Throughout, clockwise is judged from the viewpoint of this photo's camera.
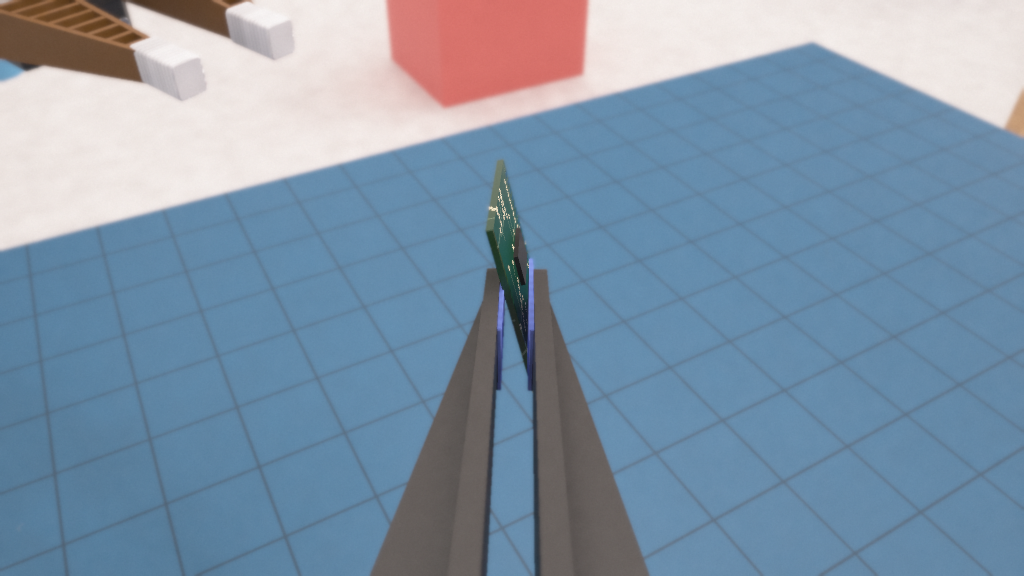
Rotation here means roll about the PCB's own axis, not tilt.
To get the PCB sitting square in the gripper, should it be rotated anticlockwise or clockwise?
clockwise

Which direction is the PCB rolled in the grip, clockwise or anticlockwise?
anticlockwise
